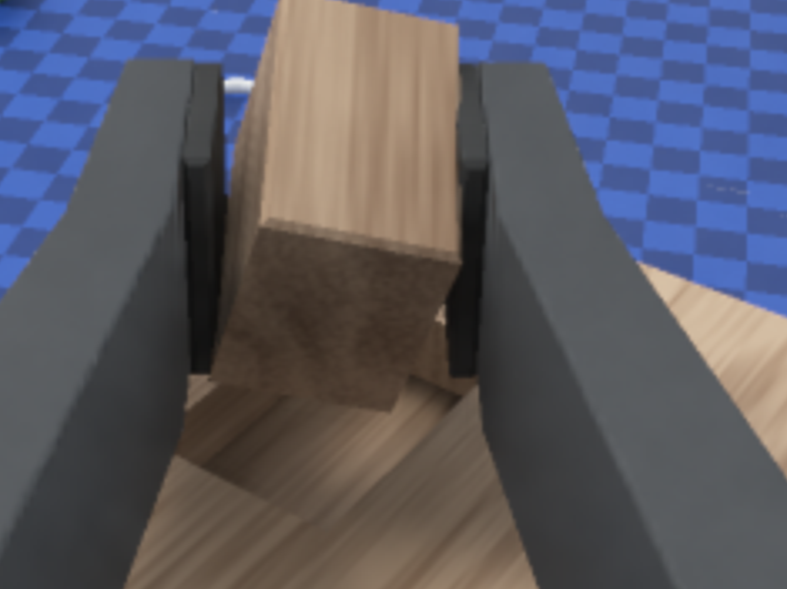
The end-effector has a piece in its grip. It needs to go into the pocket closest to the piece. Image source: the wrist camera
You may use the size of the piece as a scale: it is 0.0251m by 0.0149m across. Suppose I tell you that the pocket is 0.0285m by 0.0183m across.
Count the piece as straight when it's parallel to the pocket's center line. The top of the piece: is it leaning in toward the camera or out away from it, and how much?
In toward the camera, 16 degrees

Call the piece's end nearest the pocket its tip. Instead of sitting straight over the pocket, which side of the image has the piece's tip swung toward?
Left

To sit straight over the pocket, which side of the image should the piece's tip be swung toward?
Right

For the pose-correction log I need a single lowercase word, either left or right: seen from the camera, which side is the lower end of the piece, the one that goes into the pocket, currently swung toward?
left

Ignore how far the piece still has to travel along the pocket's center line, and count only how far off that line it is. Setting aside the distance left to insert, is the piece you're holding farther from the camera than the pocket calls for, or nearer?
Farther

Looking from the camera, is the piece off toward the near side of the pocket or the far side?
Far side

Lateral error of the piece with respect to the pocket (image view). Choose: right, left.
Left

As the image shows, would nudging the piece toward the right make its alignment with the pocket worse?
No

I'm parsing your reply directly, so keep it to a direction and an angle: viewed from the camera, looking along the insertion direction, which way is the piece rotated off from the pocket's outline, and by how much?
counterclockwise 35°
